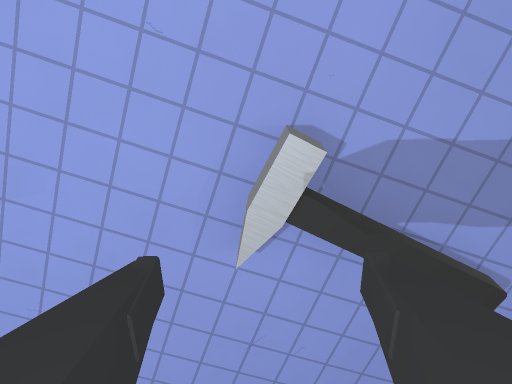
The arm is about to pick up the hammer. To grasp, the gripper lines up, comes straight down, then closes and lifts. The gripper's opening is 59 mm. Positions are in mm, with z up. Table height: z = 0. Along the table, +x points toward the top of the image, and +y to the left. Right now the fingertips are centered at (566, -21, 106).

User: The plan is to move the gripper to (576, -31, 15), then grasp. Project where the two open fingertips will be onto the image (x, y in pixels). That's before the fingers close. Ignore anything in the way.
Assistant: (224, 156) and (335, 154)

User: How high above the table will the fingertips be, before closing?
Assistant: 15 mm

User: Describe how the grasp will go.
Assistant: It's held firmly, and lifts cleanly.

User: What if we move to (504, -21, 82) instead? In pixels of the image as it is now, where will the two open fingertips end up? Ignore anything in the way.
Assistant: (191, 363) and (329, 361)

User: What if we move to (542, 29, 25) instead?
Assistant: (112, 223) and (221, 221)

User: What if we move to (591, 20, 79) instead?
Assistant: (56, 166) and (229, 163)
